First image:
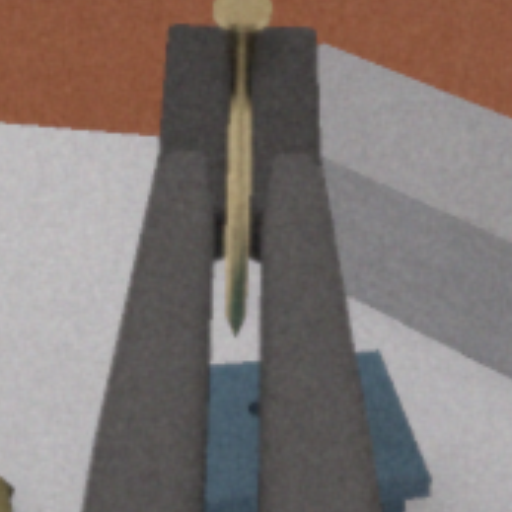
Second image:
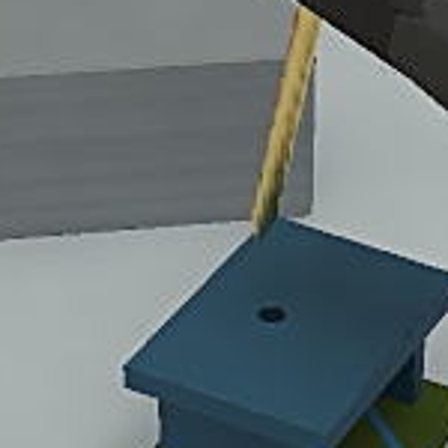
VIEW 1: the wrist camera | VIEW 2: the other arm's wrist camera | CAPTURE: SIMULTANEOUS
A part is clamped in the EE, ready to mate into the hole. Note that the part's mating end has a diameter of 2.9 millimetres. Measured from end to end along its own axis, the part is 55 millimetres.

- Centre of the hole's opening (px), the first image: [260, 407]
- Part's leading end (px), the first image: [235, 336]
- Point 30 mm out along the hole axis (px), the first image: [268, 221]
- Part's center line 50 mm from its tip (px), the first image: [242, 40]
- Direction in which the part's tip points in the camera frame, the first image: [-0.02, 0.76, 0.65]
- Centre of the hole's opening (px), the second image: [271, 313]
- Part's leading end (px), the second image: [258, 241]
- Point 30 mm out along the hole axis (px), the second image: [273, 95]
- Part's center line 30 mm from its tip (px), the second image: [304, 36]
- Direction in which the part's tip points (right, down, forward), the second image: [-0.25, 0.59, 0.77]
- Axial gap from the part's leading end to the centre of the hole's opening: 0.0125 m
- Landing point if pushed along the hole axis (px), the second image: [258, 329]
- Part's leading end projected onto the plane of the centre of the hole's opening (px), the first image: [233, 410]
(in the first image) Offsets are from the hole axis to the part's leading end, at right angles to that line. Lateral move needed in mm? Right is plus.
3.7 mm
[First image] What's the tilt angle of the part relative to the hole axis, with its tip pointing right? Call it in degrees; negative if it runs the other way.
0
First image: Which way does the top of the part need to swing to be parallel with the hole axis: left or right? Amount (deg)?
0°
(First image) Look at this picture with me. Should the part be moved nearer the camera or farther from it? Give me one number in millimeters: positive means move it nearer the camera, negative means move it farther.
-0.9 mm
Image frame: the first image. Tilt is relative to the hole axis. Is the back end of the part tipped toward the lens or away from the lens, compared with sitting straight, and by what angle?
Toward the lens, 12°
